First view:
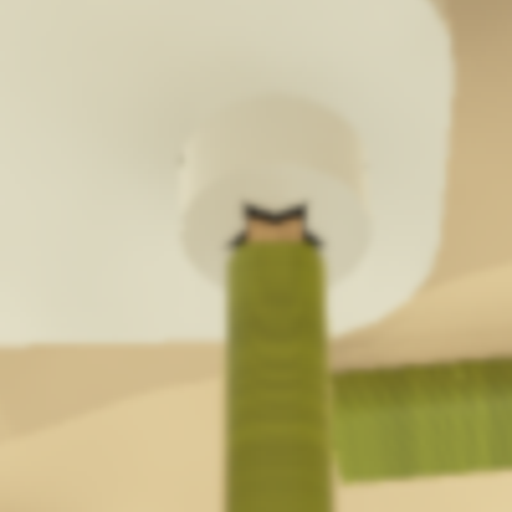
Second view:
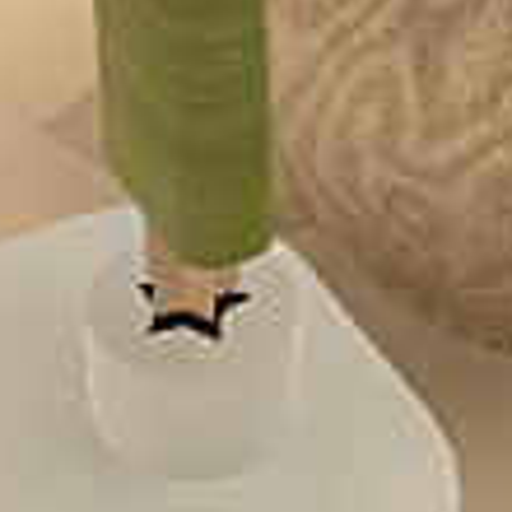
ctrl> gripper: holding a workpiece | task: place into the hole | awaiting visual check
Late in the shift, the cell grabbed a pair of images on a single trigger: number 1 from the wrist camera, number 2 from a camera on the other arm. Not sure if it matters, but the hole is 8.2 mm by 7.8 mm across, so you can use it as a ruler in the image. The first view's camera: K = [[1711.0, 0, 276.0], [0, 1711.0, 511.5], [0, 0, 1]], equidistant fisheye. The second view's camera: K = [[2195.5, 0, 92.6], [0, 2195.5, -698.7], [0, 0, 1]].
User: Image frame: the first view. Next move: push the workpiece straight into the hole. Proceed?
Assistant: Yes. It's lined up and straight, so guide it straight in.
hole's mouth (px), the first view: [275, 234]
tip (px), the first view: [275, 243]
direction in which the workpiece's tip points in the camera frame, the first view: [-0.01, -0.80, 0.60]
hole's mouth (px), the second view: [191, 303]
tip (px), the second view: [190, 291]
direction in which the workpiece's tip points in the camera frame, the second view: [0.05, 0.97, 0.25]
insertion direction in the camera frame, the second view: [0.05, 0.97, 0.25]
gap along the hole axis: 1.0 mm
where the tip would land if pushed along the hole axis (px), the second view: [191, 303]
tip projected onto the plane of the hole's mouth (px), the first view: [275, 234]
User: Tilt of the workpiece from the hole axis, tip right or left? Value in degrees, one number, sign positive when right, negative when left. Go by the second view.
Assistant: 0.0
